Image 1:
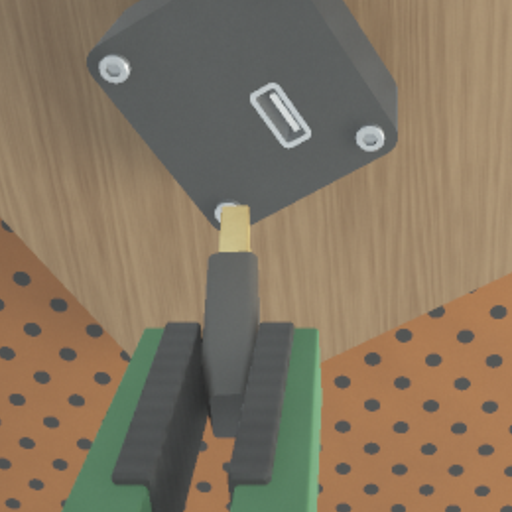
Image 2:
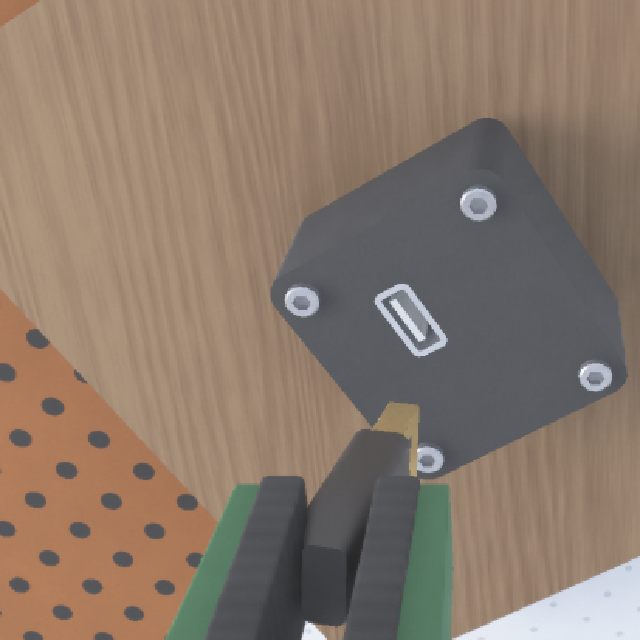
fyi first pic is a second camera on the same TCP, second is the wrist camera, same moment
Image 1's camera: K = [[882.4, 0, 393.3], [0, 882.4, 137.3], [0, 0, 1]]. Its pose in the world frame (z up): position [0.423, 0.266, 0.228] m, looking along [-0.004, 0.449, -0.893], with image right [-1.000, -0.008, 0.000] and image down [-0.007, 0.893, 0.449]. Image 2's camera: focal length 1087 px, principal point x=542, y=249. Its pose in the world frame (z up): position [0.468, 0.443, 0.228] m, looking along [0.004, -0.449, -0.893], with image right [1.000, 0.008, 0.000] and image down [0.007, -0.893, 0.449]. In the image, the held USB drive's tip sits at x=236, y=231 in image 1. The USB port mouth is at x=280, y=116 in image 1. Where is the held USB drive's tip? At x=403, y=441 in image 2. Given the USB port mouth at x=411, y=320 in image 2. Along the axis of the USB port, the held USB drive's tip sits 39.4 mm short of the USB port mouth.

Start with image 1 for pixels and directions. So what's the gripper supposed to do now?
Tilt the held USB drive's tail end 9.7 degrees to the left and 8.5 degrees toward the viewer, pivoting on its leading end. Roll it 33.9 degrees anticlockwise, as seen from its tail end. Move the held USB drive 2.2 mm to the right and 3.9 mm toward the viewer. Then push it straight in.
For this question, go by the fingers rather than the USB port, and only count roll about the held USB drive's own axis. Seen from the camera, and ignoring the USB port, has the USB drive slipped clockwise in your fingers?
Yes
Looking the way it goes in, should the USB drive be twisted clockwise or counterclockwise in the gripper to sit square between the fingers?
It should be twisted counterclockwise in the gripper.
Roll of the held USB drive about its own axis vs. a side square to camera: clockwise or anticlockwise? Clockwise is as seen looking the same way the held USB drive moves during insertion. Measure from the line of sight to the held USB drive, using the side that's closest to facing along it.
Anticlockwise
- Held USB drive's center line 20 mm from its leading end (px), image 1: x=233, y=322
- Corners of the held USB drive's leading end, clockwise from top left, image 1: x=221, y=205, x=248, y=204, x=250, y=255, x=224, y=256
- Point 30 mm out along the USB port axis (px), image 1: x=261, y=188
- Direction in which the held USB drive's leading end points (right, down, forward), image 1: [-0.12, -0.61, 0.79]
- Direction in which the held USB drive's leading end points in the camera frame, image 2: [0.12, -0.27, 0.96]
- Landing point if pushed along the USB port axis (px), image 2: x=428, y=305
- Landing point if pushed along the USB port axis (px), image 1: x=266, y=129
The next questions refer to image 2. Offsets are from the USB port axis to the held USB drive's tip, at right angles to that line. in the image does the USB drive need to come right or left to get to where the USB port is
left
